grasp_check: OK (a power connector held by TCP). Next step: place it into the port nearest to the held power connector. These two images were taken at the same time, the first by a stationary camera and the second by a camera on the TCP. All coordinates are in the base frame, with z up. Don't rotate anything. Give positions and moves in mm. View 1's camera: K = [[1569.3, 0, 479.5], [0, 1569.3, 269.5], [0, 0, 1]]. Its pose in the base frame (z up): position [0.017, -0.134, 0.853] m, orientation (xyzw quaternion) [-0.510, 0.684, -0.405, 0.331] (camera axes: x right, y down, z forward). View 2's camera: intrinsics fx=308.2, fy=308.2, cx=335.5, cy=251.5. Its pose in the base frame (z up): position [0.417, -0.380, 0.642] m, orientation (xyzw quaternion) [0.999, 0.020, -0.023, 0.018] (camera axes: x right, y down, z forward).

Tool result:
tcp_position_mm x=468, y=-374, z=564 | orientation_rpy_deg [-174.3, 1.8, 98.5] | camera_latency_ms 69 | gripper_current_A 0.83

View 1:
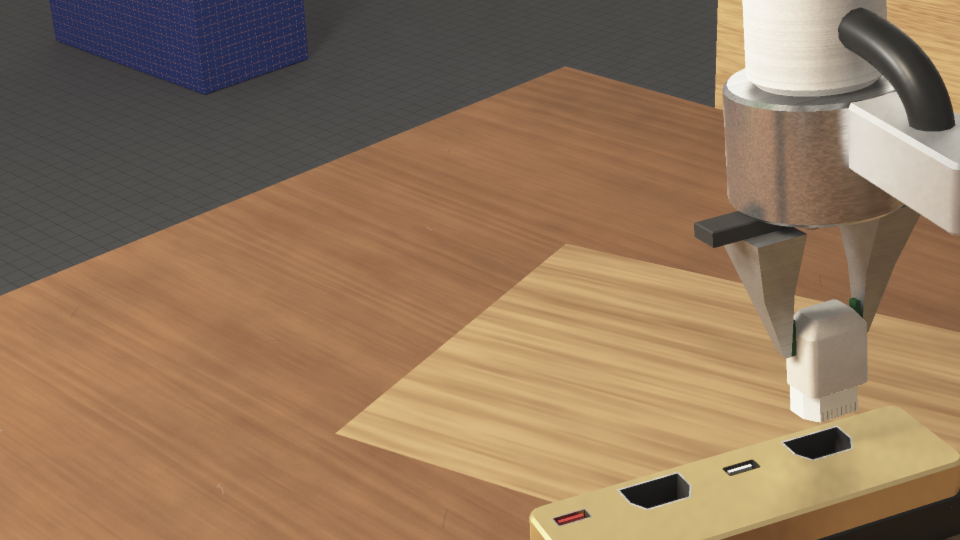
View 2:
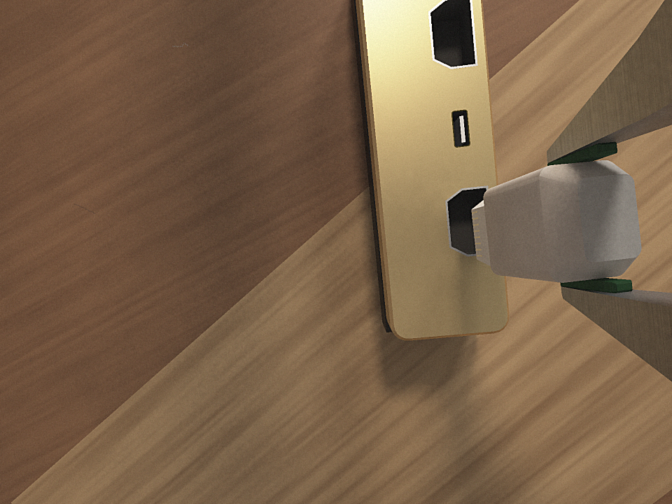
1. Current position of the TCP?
x=468, y=-374, z=564

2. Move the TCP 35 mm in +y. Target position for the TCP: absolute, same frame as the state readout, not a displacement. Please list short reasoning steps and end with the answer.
Now at x=468, y=-374, z=564
Move by x=0, y=35, z=0
x: 468 + 0 = 468
y: -374 + 35 = -339
z: 564 + 0 = 564
Final answer: x=468, y=-339, z=564

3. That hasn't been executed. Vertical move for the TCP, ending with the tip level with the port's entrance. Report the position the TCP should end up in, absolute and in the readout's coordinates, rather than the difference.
x=468, y=-374, z=552
